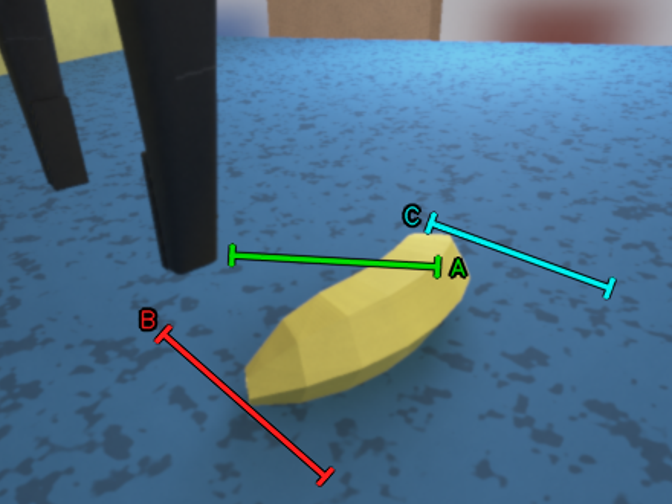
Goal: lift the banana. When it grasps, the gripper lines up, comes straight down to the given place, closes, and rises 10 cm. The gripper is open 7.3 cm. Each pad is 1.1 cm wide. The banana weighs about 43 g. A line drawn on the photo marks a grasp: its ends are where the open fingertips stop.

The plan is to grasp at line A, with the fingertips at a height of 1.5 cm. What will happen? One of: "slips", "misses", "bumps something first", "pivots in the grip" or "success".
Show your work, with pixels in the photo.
Open fingertips: [232, 255] and [437, 266]
Way in: a finger hits the banana at [441, 245].
Answer: bumps something first
